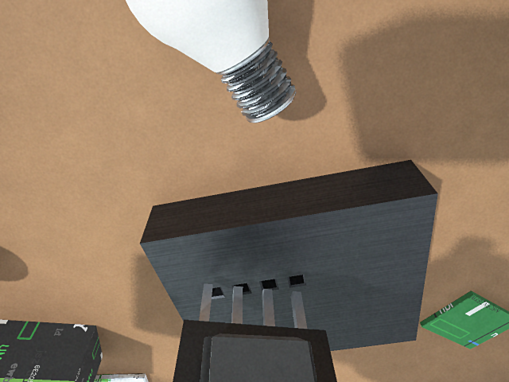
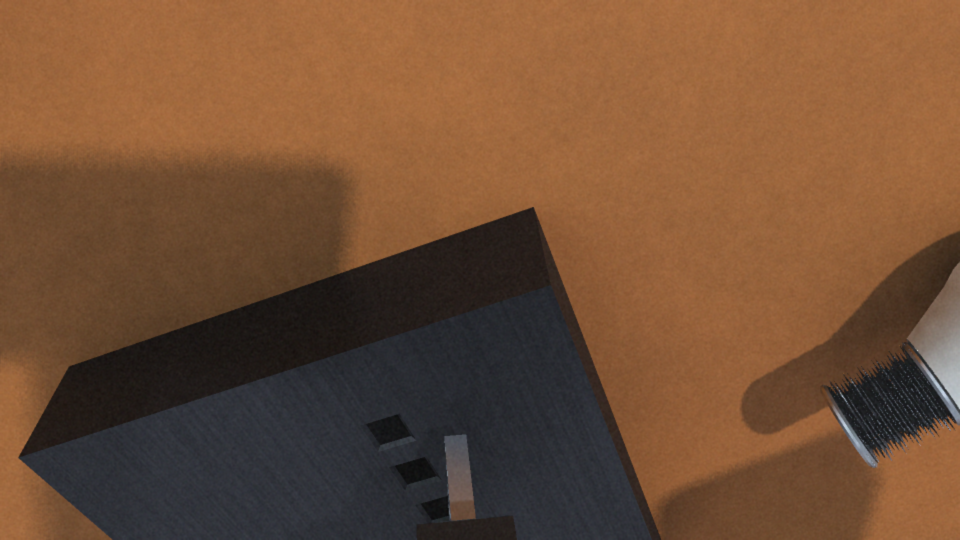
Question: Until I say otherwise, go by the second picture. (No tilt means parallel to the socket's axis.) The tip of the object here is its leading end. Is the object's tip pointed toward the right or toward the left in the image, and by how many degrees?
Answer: Toward the left, 2.5°
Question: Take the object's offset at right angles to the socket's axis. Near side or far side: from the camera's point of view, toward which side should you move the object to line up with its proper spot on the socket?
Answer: Far side
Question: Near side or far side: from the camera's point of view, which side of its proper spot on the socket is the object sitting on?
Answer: Near side
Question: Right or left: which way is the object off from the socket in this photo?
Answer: It's off to the right.
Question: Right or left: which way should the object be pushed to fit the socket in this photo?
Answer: It should be pushed to the left.
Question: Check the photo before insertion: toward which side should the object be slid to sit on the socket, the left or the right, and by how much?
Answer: The left, 3.7 mm
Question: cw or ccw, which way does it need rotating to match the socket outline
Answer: ccw
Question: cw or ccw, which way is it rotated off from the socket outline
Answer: cw
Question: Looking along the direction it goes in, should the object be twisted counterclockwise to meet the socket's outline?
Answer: Yes.
